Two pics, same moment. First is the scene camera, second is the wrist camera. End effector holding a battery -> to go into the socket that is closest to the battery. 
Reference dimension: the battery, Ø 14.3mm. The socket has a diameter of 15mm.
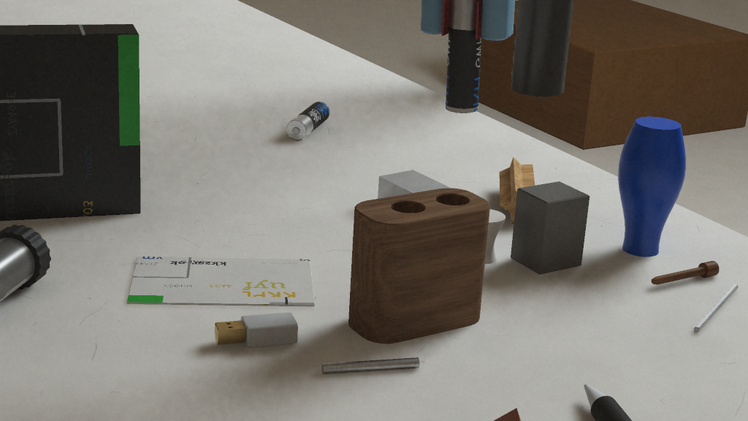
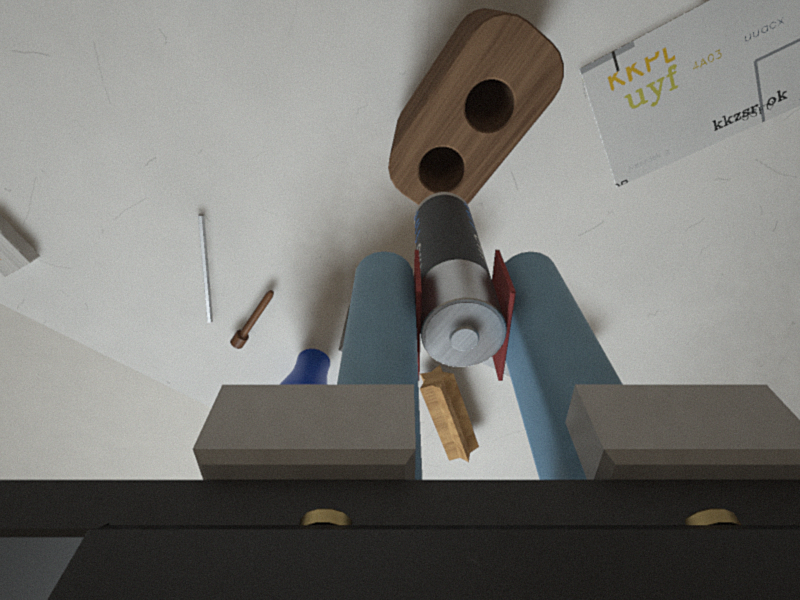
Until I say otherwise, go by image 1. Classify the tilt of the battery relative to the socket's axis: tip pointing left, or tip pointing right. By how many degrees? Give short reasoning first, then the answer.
Tip at (461, 109)
30 mm back along its center line: (464, 41)
If it were straight, that would be at (467, 41)
The difference has a component of 2.5 px left
At about 2.34 px/mm, that's 2.5 / 2.34 = 1.1 mm
Its tail end leans asin(1.1 / 30) = 2° that way, so its tip points right
So: 2° right
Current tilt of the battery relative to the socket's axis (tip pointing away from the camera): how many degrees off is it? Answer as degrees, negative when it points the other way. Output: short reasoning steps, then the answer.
If it were straight, the battery would be seen about 74° from end-on
It's seen about 75° from end-on
Its tail end leans 75 - 74 = 1° farther from the camera, so its tip points closer to the camera
So: -1
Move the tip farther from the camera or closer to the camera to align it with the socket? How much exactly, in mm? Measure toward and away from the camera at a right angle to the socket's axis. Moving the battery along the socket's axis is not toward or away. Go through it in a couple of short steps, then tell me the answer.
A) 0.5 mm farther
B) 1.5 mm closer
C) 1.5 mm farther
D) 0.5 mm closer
Image 1: tip at (461, 109), socket at (452, 199)
Image 2: tip at (442, 218), socket at (441, 170)
Let g be the gap along the axis, d the offset away from image 1's camera, and s the offset to the right in image 1
s ≈ 0.9 mm
In image 1 it looks 39.5 mm out along the axis: 0.94 g + 0.34 d = 39.5
In image 2 it looks 11.9 mm out along the axis: 0.29 g + 0.94 d + 0.16 s = 11.9
Solving: g = 42.2 mm, d = -0.5 mm
So: A
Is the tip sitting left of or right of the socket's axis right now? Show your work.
Tip at (461, 109), socket at (452, 199)
Gap along the axis ≈ 42.2 mm
Pushed straight in, it lands at (454, 200)
Its miss has a component of 2.0 px right
Scale that way ≈ 2.23 px/mm
Offset = 2.0 / 2.23 = 0.9 mm
So: right
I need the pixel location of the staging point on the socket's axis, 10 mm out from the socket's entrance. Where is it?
(454, 178)
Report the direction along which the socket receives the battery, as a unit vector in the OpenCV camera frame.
[-0.05, 0.94, 0.35]
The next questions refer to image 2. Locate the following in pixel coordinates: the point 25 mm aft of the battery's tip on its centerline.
(451, 265)
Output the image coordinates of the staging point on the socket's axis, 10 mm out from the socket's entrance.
(442, 179)
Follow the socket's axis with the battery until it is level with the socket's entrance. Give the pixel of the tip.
(438, 168)
